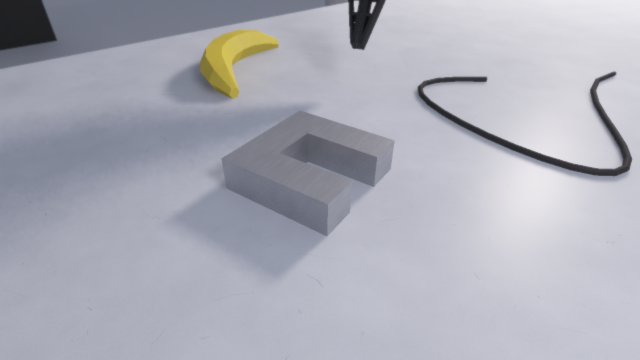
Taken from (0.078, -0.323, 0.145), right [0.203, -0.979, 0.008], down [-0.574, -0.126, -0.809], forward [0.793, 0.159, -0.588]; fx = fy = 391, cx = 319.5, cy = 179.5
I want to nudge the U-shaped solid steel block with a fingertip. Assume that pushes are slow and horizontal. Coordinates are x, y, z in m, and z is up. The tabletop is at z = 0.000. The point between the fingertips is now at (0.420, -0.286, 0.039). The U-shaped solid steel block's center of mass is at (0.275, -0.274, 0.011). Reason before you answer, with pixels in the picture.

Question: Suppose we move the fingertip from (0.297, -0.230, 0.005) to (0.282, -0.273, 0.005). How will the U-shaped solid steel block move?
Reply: Center of mass: (306, 162)
Path: (251, 143) to (307, 163)
Looking along the push, its line passes 0.006 m left of the center of mass.
Pushing on the left turns it clockwise.
Answer: It slides, and turns clockwise by about 10° (seen from above).
